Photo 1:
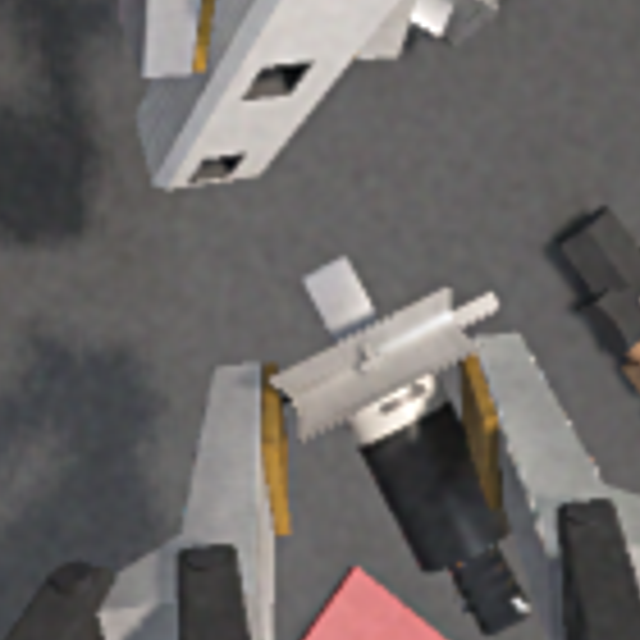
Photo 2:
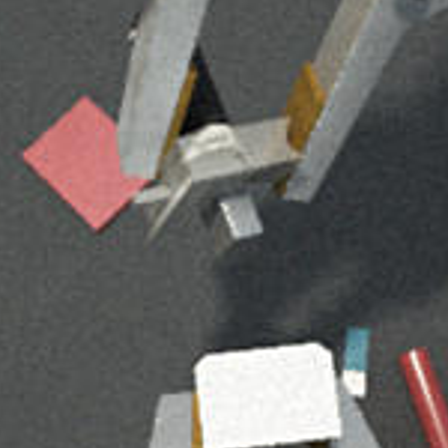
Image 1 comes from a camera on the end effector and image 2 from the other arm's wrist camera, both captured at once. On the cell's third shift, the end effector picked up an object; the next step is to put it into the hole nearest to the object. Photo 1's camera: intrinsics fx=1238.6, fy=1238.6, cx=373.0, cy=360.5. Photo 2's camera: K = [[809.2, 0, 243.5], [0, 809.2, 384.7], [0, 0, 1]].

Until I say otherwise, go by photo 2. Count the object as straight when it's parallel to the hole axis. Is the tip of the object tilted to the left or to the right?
The tip is tilted to the right.
